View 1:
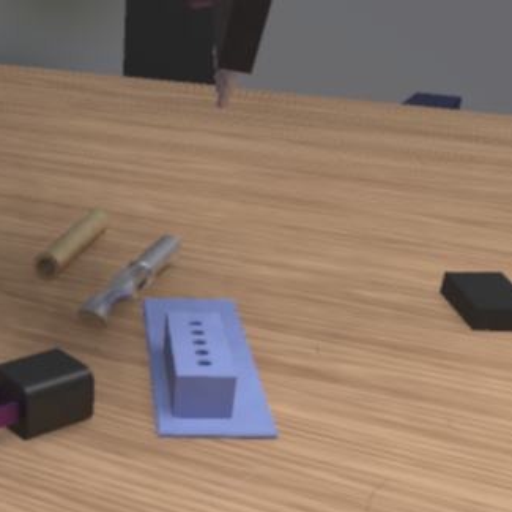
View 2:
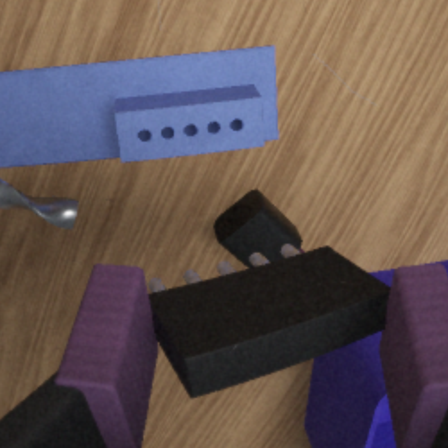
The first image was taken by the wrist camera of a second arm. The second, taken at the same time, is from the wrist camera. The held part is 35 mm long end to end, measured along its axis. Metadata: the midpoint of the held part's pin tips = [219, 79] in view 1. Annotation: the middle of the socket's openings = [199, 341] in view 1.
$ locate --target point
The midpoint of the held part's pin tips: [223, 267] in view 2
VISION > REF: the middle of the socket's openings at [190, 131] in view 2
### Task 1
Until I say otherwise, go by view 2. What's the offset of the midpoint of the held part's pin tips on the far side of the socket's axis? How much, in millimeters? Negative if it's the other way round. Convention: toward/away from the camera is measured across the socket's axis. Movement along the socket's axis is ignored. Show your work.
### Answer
View 2: leading end at [223, 267], socket at [190, 131]
View 1: leading end at [219, 79], socket at [199, 341]
Let g be the gap along the axis, d the offset away from view 2's camera, and s the offset to the right in view 2
s ≈ -0.2 mm
In view 2 it looks 31.7 mm out along the axis: 0.4 g + 0.92 d = 31.7
In view 1 it looks 70.7 mm out along the axis: 0.92 g - 0.1 d - 0.38 s = 70.7
Solving: g = 76.9 mm, d = 1.0 mm
=> +1.0
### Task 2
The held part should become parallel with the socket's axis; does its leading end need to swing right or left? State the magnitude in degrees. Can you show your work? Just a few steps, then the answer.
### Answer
Leading end at [223, 267]
30 mm back along its center line: [286, 333]
If it were straight, that would be at [248, 360]
The difference has a component of 43.9 px right
At about 5.53 px/mm, that's 43.9 / 5.53 = 7.9 mm
Its back end leans asin(7.9 / 30) = 15° that way, so its leading end points left
=> 15° right
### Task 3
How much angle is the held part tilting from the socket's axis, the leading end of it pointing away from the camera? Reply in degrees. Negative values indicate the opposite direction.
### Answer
+7
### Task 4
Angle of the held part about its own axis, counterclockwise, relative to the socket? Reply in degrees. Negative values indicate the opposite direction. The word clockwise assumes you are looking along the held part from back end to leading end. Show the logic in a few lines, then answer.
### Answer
Across its leading end, its midline runs from [148, 285] to [292, 248]
Matched to the socket, that would run from [148, 287] to [292, 246]
So it's rolled about 2° clockwise
=> -2
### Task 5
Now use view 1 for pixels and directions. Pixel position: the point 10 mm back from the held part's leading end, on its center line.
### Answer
[229, 40]
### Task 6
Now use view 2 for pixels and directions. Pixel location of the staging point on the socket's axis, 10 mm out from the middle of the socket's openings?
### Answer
[193, 142]
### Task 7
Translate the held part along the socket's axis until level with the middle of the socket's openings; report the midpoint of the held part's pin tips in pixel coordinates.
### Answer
[191, 134]
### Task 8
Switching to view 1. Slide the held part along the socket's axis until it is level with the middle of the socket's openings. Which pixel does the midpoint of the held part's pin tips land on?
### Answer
[195, 341]
